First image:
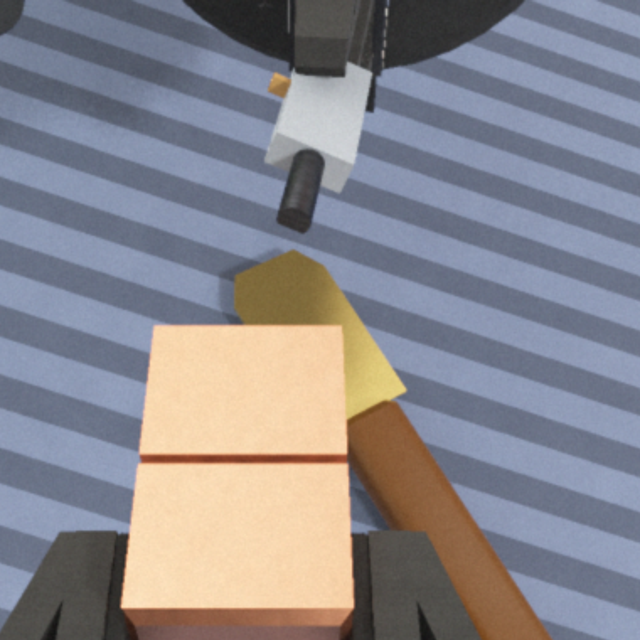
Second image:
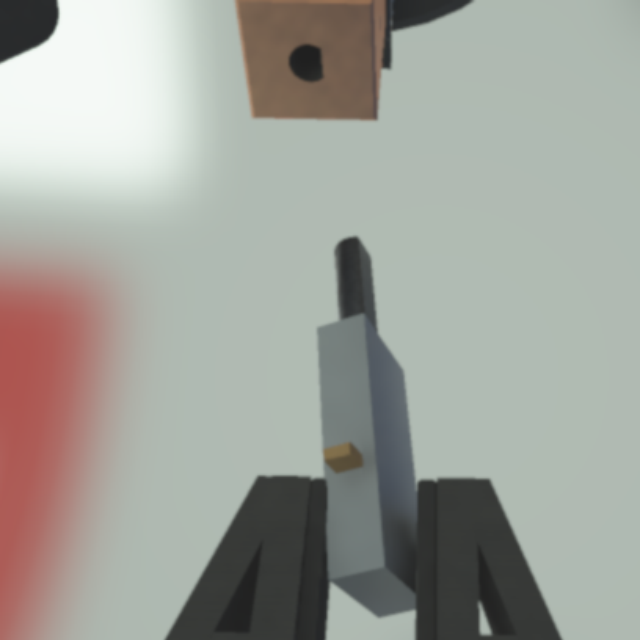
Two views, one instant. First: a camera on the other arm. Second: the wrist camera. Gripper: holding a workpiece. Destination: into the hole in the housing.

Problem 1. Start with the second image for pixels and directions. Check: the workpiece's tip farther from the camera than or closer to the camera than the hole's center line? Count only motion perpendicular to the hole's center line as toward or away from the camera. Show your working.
The second image: tip at (354, 249), hole at (309, 63)
The first image: tip at (293, 221), hole at (251, 381)
Let g be the gap along the axis, d the offset away from the second image's camera, and s the offset to the right in the second image
s ≈ 6.8 mm
In the second image it looks 15.0 mm out along the axis: 0.5 g + 0.86 d - 0.06 s = 15.0
In the first image it looks 16.8 mm out along the axis: 0.77 g + 0.15 d - 0.62 s = 16.8
Solving: g = 26.8 mm, d = 2.3 mm
Final answer: Farther

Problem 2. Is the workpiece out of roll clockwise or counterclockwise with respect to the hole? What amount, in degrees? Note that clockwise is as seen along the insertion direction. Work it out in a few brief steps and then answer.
Across its tip, its midline runs from (339, 253) to (368, 244)
Matched to the hole, that would run from (338, 250) to (369, 248)
So it's rolled about 20° counterclockwise
Final answer: 20° counterclockwise

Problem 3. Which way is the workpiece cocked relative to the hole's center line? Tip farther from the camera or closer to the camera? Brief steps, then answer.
Tip at (354, 249)
30 mm back along its center line: (378, 554)
If it were straight, that would be at (328, 527)
The difference has a component of 28.8 px farther from the camera
At about 7.56 px/mm, that's 28.8 / 7.56 = 3.8 mm
Its back end leans asin(3.8 / 30) = 7° that way, so its tip points closer to the camera
Final answer: Closer

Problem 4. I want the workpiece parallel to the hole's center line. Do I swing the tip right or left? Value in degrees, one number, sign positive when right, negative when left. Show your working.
Tip at (354, 249)
30 mm back along its center line: (378, 554)
If it were straight, that would be at (328, 527)
The difference has a component of 56.4 px right
At about 13.87 px/mm, that's 56.4 / 13.87 = 4.1 mm
Its back end leans asin(4.1 / 30) = 8° that way, so its tip points left
Final answer: 8

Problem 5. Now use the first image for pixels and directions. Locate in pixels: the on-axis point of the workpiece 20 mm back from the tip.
(318, 124)

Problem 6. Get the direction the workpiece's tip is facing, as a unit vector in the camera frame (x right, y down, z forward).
[-0.15, 0.70, -0.69]

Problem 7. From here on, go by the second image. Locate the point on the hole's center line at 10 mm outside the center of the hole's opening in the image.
(300, 114)

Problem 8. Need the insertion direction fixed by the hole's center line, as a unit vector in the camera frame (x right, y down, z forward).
[0.00, -0.74, 0.67]

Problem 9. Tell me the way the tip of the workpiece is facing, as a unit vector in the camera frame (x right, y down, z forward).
[-0.11, -0.83, 0.55]

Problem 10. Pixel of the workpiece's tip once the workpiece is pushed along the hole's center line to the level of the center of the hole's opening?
(368, 93)

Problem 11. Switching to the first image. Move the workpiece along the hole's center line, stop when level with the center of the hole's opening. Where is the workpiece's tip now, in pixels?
(293, 427)

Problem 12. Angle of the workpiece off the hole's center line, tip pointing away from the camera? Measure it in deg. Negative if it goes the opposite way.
-6

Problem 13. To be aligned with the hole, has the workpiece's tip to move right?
No

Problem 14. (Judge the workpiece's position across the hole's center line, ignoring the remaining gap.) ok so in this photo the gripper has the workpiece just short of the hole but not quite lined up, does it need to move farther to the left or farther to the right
farther to the left
